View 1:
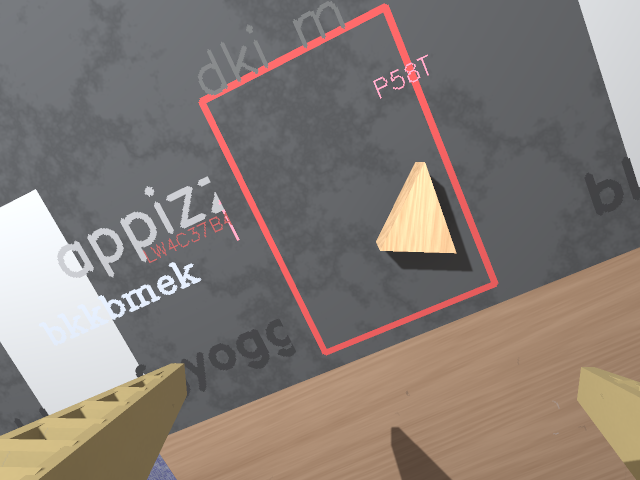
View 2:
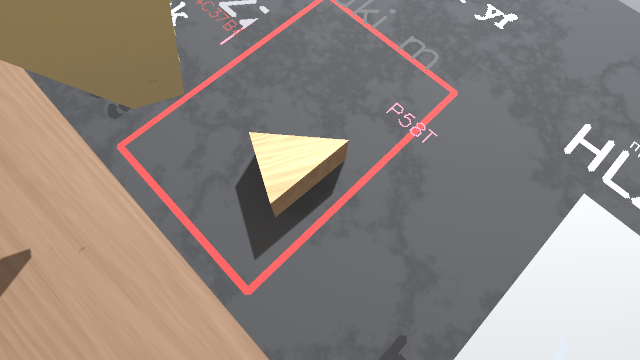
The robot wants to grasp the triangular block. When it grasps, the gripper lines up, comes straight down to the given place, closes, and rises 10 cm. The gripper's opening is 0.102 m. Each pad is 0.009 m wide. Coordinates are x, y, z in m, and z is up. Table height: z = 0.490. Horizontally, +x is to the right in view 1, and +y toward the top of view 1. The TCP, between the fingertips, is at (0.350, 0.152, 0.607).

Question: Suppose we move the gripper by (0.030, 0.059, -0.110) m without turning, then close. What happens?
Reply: It's held firmly, and lifts cleanly.

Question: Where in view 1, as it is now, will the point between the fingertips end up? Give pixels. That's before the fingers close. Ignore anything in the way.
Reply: (419, 155)

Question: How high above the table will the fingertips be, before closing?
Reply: 0.007 m

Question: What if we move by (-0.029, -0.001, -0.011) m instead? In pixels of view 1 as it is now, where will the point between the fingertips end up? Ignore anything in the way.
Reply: (273, 359)

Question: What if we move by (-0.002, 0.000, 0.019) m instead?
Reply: (378, 428)

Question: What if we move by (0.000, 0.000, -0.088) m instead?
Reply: (359, 281)

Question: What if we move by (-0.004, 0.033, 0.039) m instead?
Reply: (385, 326)

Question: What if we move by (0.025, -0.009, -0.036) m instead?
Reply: (439, 351)

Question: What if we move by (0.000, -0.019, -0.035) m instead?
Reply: (366, 376)

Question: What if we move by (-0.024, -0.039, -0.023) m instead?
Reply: (298, 444)
